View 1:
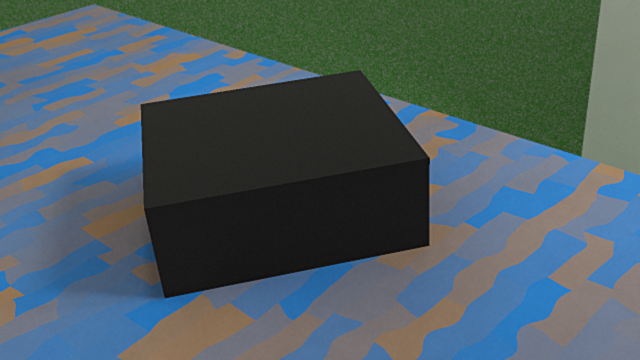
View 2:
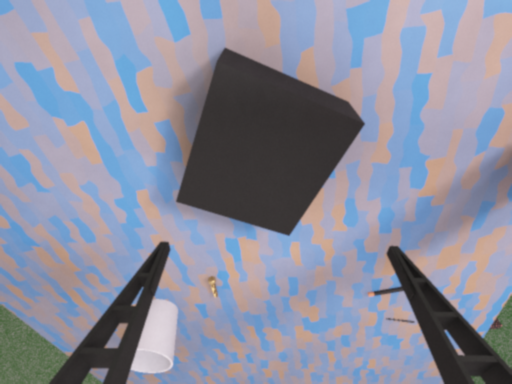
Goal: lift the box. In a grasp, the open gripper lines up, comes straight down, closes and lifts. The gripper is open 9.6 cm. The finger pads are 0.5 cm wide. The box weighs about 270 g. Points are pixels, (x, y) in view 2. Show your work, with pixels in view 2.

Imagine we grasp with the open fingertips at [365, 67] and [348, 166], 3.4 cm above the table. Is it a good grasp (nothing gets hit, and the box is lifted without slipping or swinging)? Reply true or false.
Way in: clear.
The fingers overlap it by 2.1 cm from their tips.
They meet a corner or a slope.
That's too steep for friction to hold.
Answer: false
